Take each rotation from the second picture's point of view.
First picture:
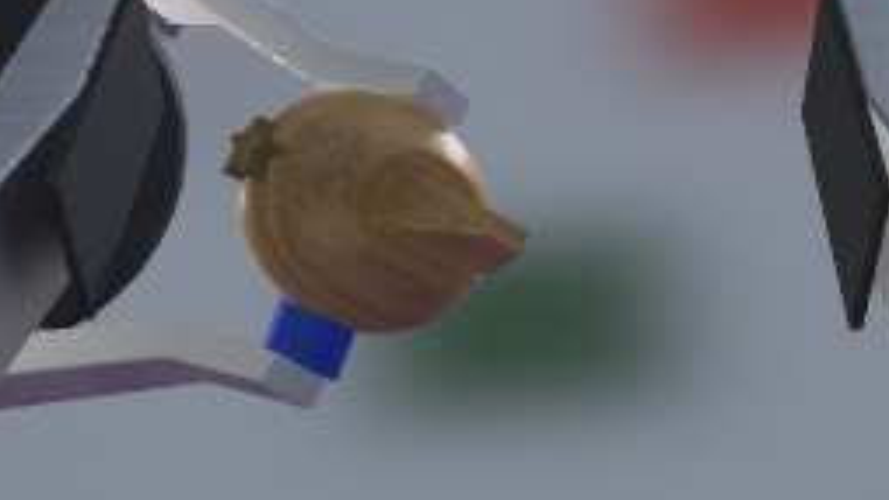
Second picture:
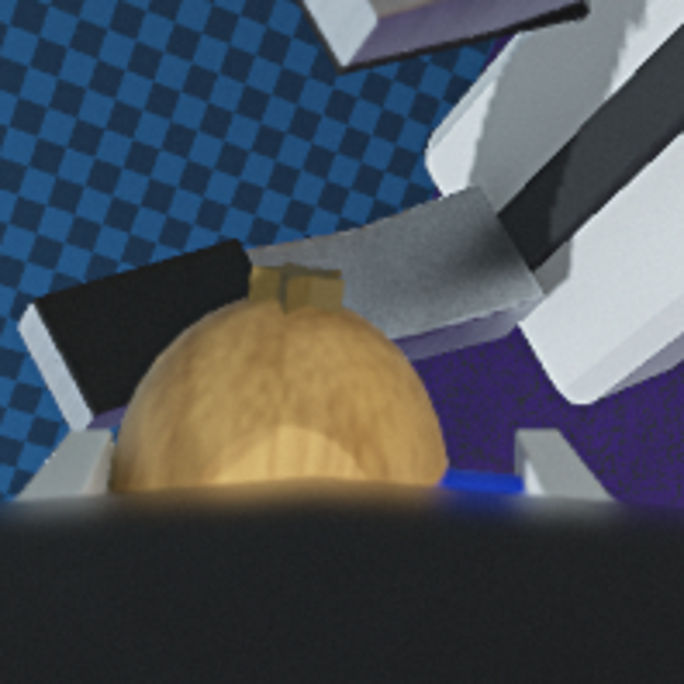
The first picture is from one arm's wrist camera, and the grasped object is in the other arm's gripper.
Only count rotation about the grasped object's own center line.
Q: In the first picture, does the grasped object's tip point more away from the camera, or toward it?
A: toward
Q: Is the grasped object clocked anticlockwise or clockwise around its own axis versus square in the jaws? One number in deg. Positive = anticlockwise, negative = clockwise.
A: -6
